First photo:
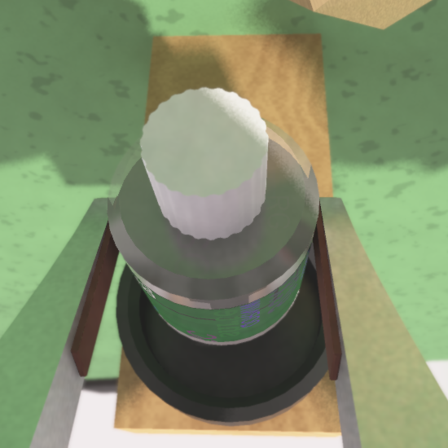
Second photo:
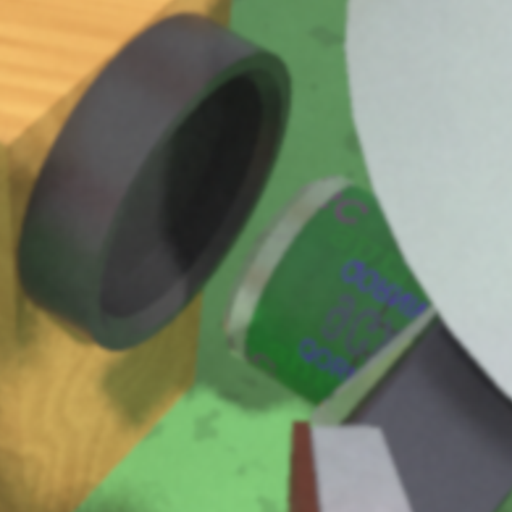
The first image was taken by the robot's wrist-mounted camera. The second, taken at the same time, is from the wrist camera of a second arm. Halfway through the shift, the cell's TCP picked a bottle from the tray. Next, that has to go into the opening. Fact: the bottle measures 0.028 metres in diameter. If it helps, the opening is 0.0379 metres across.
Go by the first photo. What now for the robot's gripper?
It's lined up and straight, so push it straight in.
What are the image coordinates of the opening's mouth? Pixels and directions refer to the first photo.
(230, 297)
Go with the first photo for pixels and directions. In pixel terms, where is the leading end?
(223, 268)
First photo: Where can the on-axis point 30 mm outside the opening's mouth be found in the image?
(222, 244)
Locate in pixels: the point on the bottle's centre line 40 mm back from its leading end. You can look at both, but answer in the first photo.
(206, 156)
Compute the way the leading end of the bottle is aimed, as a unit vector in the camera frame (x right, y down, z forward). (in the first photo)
[0.05, 0.44, 0.90]
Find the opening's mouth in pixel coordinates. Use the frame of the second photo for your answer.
(193, 207)
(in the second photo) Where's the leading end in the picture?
(276, 259)
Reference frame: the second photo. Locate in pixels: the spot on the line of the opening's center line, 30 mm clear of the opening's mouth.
(374, 315)
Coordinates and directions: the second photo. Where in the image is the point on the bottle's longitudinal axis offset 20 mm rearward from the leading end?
(399, 334)
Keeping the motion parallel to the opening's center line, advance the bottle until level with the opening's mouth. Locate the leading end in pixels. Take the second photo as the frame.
(195, 211)
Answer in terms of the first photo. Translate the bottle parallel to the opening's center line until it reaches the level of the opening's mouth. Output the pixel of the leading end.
(227, 290)
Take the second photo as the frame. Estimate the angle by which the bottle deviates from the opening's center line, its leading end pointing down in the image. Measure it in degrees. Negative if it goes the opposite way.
0
